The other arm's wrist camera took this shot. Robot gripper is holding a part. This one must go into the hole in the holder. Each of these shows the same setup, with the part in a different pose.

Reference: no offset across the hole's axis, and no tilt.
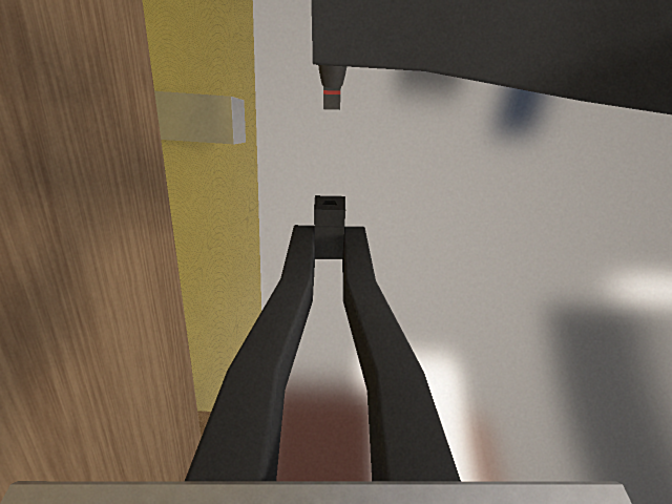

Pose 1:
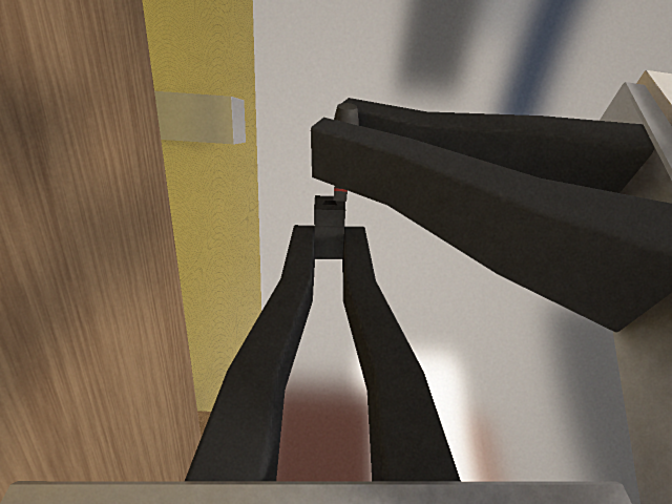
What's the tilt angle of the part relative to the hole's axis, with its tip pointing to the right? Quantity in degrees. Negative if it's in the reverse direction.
-1
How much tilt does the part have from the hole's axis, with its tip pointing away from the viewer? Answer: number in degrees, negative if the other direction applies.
-2
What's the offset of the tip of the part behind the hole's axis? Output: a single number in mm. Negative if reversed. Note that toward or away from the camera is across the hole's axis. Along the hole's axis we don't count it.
-0.2
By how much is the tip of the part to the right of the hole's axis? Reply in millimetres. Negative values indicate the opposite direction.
3.2
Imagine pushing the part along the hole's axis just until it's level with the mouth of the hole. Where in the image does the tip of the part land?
(339, 203)

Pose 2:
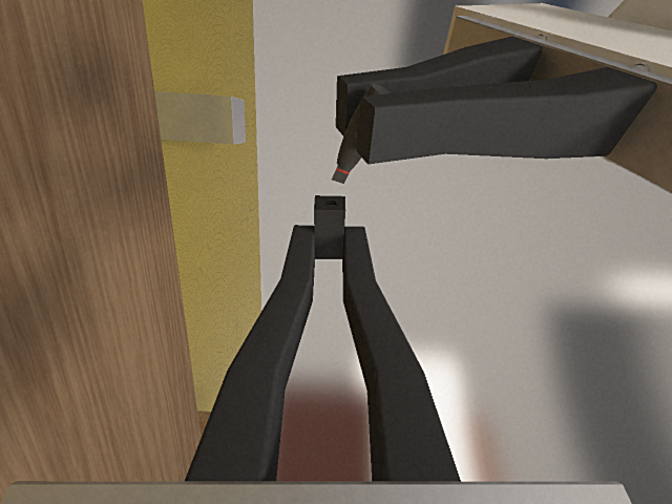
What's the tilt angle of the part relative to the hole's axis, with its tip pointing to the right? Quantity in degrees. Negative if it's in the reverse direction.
-20
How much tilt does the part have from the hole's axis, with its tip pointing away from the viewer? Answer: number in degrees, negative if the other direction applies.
1
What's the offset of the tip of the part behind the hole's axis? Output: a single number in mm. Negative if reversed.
1.4
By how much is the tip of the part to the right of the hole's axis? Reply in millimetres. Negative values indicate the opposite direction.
2.2
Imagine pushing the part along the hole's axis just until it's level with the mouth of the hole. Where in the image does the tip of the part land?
(336, 200)

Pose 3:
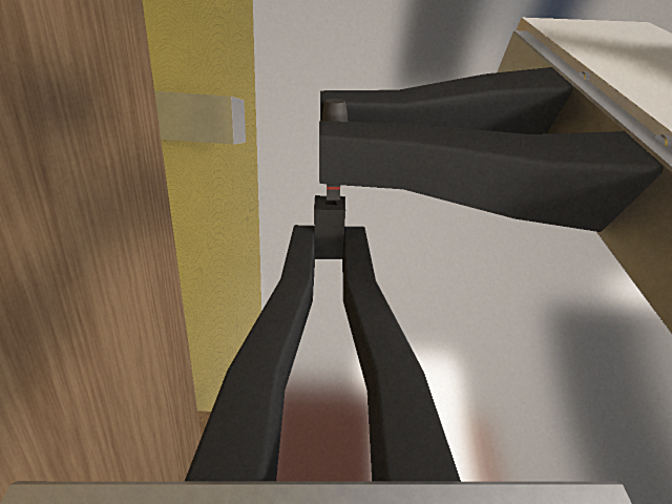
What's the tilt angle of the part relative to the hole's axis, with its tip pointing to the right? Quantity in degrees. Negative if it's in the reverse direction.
0
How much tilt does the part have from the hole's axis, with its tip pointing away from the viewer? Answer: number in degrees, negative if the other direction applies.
-7
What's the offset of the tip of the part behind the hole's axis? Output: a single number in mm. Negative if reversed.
-1.1
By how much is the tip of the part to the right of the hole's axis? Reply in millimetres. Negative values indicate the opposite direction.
1.0
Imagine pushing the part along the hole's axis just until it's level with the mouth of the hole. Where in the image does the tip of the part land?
(332, 204)

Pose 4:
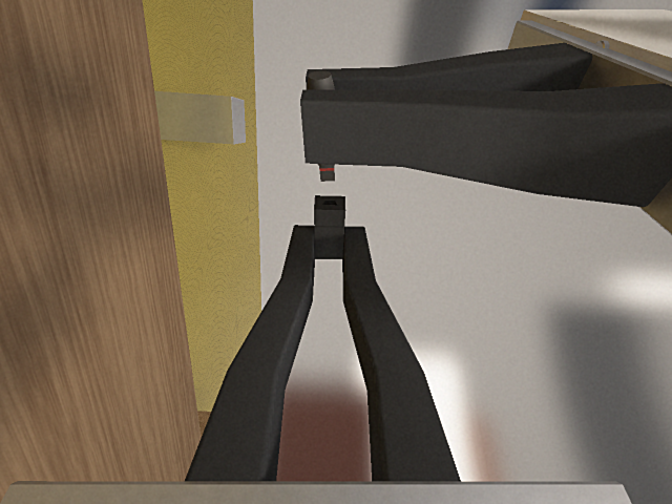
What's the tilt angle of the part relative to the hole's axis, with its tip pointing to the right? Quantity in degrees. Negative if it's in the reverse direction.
4
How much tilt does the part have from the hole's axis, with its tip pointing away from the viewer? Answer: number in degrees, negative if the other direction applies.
4
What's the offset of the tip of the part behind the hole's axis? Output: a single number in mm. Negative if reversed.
-2.5
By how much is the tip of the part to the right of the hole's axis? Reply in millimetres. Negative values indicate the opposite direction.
-0.7
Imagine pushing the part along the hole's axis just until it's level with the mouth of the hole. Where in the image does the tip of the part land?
(327, 207)

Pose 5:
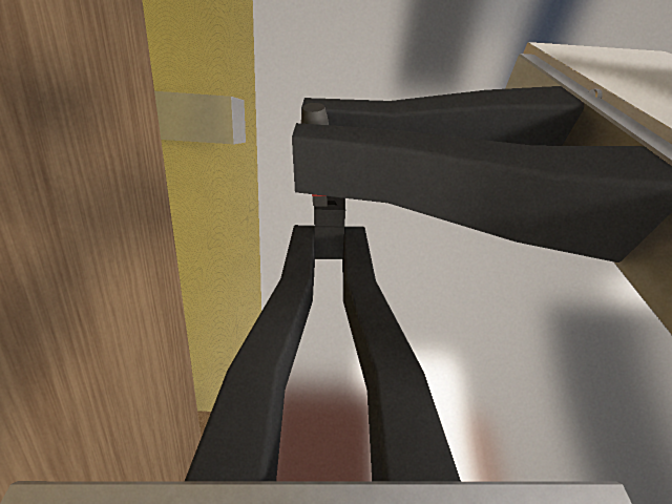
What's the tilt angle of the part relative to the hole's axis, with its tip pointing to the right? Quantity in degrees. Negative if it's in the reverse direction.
3
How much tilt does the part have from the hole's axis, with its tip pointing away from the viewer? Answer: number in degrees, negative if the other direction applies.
2
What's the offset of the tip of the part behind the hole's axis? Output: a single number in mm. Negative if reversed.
-6.7
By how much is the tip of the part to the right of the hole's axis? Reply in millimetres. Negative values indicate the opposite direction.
-3.0
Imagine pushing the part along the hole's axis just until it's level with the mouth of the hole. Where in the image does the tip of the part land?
(320, 215)

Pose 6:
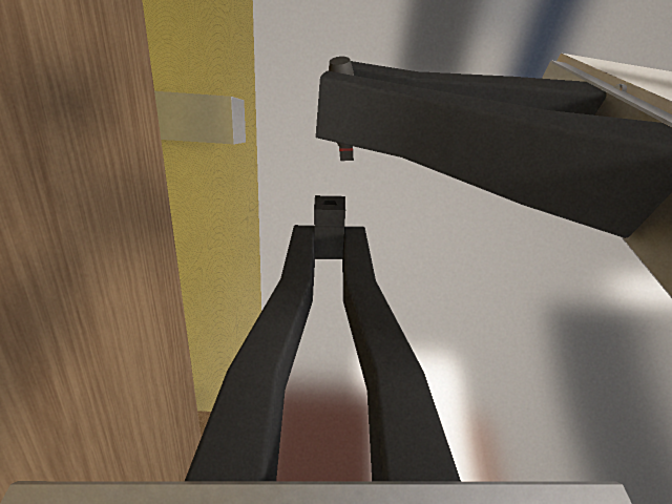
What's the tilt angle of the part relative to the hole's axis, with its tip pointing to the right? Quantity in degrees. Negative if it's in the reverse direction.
7
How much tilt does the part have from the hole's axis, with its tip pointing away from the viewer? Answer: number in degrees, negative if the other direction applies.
6
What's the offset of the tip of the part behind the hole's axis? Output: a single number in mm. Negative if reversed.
8.1
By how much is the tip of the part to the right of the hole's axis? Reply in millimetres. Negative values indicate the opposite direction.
4.9
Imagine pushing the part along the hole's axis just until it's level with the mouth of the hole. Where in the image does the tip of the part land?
(345, 188)

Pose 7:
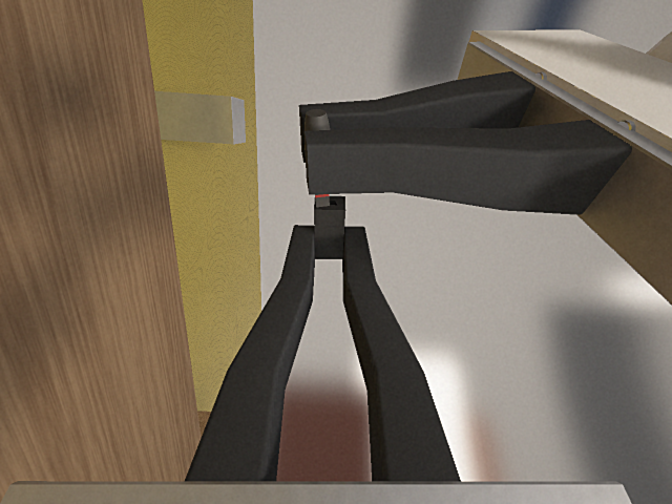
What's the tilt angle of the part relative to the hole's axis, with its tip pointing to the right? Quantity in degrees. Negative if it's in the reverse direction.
3
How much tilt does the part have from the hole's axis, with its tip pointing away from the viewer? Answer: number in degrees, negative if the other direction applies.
-1
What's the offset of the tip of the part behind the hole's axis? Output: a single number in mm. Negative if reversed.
-2.2
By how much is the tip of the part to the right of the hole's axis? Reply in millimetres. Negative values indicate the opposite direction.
-2.4
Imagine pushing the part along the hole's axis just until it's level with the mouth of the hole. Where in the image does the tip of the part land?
(322, 206)
